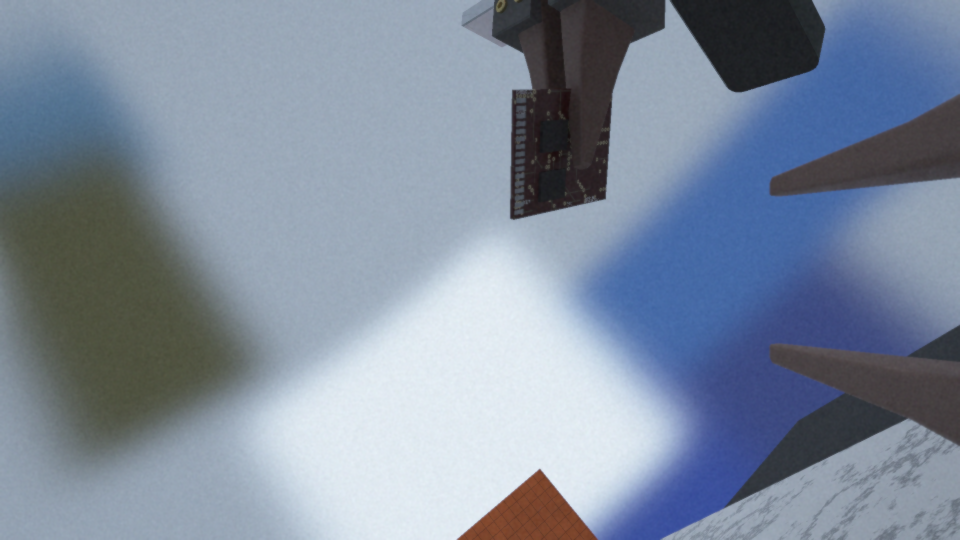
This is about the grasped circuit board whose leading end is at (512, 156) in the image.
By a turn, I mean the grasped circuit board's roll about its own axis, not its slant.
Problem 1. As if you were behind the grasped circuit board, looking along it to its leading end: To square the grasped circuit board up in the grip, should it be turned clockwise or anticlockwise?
Clockwise
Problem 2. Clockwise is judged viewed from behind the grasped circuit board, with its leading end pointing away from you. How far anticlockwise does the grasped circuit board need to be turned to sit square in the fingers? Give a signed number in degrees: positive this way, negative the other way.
-18
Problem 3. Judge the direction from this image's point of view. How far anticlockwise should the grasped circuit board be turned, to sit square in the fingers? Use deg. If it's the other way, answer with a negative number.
18
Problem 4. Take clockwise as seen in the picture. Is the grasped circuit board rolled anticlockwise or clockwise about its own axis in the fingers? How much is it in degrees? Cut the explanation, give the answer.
18° clockwise
